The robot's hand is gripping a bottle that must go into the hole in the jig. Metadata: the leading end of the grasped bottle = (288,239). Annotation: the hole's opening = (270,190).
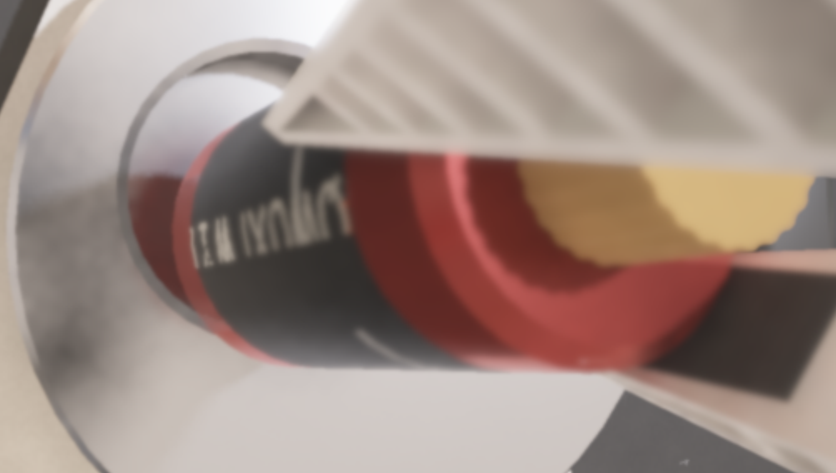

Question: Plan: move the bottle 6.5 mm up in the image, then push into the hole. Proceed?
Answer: Not yet. Tilt the bottle's rear end 9 degrees left and 7 degrees down in the image, pivoting on its leading end. Then make that move, and push it straight in.
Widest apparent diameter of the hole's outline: 282 px
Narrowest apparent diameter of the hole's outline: 272 px
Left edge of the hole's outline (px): (128,190)
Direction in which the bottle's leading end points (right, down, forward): [-0.39, 0.13, 0.91]
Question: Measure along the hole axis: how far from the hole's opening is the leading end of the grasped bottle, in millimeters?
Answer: Unclear when looking along the axis: probably 3 to 19 mm. A side view would help.
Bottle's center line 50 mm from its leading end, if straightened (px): (448,256)
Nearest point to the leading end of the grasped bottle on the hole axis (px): (298,188)
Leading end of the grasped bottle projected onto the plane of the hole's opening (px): (260,236)
